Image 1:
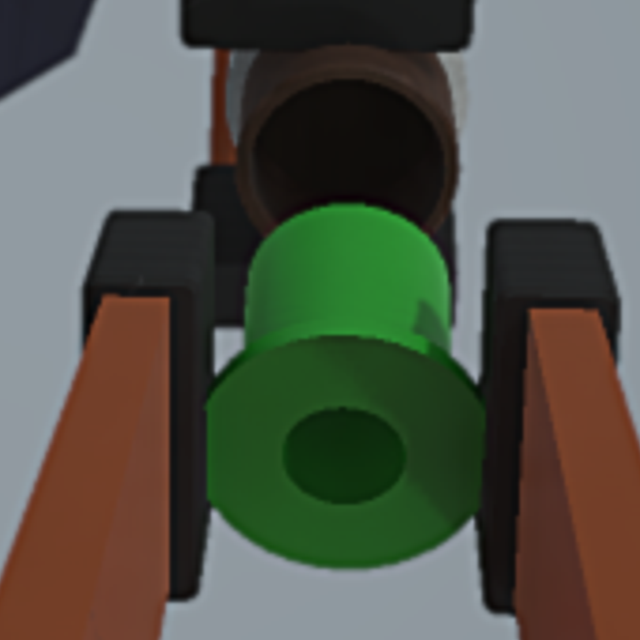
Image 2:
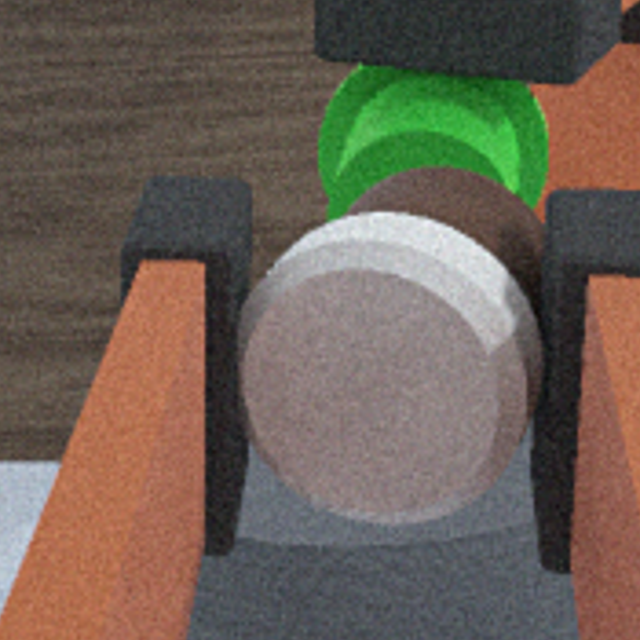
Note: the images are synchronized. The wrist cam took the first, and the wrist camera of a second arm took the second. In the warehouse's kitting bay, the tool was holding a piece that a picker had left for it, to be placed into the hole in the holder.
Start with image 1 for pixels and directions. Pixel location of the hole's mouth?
(347, 170)
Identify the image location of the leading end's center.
(347, 289)
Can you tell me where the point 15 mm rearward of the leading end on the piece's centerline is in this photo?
(345, 402)
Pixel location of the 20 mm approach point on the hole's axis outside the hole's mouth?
(348, 267)
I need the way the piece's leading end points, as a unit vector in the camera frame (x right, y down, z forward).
[0.11, -0.54, 0.83]
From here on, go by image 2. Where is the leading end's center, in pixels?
(419, 219)
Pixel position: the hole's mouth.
(445, 277)
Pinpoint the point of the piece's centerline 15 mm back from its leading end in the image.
(429, 169)
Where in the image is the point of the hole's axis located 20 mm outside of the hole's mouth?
(495, 201)
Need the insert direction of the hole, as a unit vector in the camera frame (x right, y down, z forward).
[-0.34, 0.32, -0.88]
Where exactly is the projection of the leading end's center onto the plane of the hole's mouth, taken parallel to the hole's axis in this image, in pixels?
(383, 268)
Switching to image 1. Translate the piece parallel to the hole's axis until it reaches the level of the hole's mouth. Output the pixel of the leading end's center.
(347, 226)
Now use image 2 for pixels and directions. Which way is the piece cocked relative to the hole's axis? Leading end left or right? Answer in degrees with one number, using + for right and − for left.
10
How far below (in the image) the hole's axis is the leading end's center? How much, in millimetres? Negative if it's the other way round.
0
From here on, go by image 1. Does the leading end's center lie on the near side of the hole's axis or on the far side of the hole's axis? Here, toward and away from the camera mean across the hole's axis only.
far side
